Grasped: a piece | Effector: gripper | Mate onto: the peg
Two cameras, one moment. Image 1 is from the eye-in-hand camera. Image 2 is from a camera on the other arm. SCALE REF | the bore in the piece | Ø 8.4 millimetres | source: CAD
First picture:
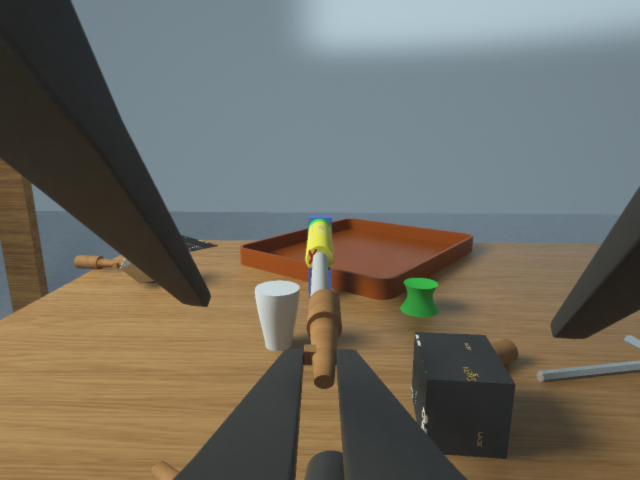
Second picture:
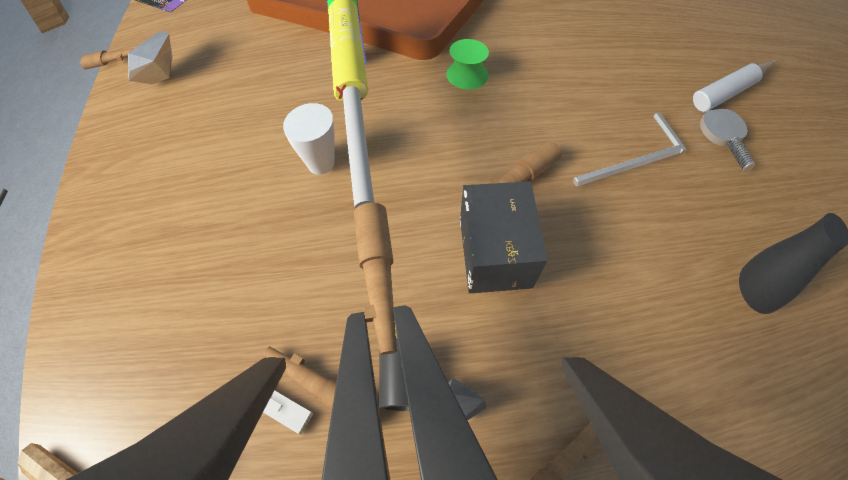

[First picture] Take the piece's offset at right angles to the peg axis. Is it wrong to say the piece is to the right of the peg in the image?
No
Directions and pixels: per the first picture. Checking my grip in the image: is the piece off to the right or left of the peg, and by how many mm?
Right, 1.8 mm
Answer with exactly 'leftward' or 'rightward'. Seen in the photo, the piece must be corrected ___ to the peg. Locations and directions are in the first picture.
leftward
